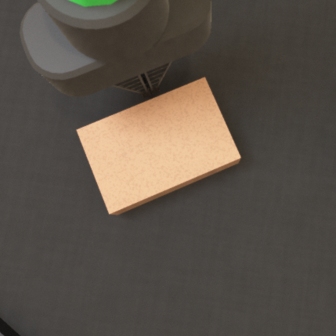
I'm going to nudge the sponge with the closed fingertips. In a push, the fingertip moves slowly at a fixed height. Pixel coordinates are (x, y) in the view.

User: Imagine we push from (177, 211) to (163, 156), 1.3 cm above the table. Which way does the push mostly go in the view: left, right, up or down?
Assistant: up

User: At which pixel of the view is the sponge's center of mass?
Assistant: (160, 147)

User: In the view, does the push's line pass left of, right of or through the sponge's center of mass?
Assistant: Through it

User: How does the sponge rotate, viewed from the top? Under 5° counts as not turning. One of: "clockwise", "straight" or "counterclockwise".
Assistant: straight
